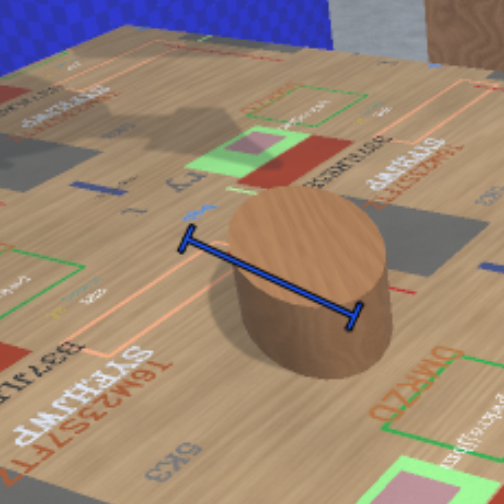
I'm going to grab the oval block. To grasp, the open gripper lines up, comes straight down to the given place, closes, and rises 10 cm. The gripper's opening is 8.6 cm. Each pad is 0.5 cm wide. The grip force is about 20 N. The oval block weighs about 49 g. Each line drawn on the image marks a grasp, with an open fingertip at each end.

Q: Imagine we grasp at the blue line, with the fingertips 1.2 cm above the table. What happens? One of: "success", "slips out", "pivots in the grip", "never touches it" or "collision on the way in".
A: collision on the way in
